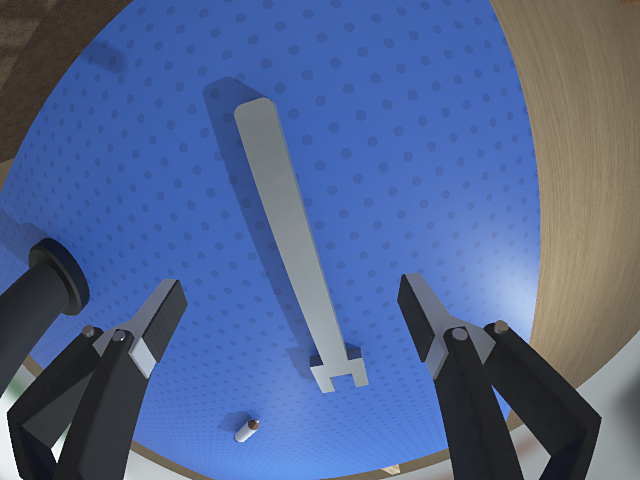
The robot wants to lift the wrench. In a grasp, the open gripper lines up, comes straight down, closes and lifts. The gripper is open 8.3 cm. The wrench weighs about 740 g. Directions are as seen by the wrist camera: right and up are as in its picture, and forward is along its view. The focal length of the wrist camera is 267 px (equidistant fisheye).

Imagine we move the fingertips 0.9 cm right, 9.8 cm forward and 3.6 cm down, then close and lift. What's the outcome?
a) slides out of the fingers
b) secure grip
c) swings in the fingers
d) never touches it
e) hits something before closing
d

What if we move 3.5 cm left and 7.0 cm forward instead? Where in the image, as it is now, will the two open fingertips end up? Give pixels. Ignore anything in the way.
[189, 270] and [312, 268]

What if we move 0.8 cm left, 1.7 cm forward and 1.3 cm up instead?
[185, 256] and [370, 251]
